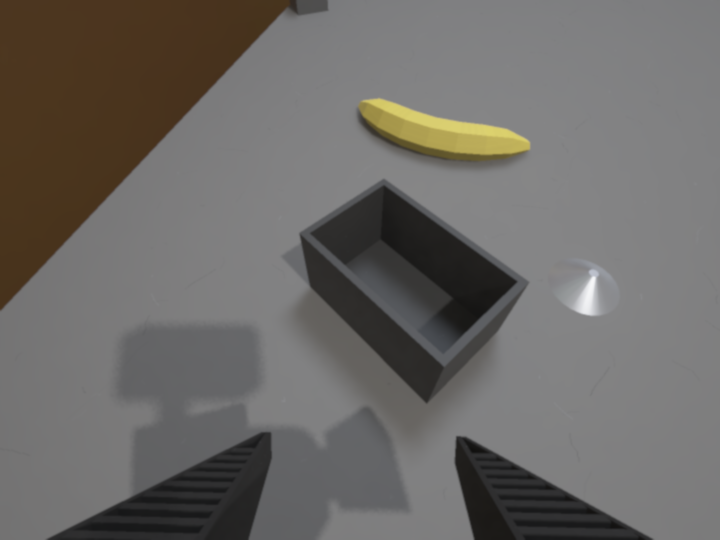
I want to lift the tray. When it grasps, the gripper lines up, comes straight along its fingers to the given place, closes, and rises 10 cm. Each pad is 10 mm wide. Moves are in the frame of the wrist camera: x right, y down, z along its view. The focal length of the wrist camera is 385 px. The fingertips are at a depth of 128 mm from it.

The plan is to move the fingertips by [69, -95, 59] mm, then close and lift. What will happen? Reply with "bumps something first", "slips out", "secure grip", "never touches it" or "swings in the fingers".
never touches it
